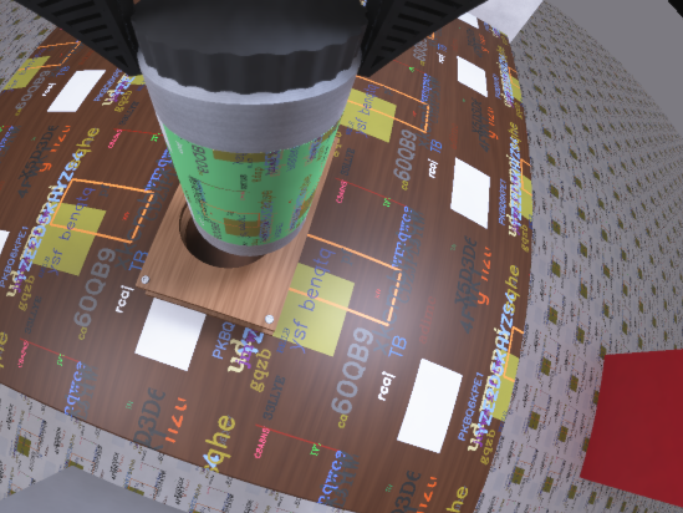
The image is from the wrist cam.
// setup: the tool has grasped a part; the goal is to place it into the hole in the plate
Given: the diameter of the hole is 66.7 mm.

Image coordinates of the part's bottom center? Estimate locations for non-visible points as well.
[249, 205]
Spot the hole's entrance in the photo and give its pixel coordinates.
[229, 220]
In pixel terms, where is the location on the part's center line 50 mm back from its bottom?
[249, 149]
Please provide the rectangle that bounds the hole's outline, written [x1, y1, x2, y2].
[178, 178, 281, 268]
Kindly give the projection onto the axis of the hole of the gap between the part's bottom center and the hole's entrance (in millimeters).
39 mm
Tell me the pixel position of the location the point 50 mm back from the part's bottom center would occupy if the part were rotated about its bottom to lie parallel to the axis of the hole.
[249, 149]
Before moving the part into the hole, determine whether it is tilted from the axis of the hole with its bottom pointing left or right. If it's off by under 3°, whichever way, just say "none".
none
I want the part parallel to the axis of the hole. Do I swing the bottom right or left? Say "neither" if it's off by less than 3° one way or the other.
neither
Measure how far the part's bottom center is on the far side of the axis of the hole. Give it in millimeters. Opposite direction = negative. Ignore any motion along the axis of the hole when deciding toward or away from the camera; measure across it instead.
-10
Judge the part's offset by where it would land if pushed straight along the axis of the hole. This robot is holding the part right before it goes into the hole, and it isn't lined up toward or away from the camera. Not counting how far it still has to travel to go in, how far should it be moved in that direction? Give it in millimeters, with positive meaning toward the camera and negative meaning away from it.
-10 mm
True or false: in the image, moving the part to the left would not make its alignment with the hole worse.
True
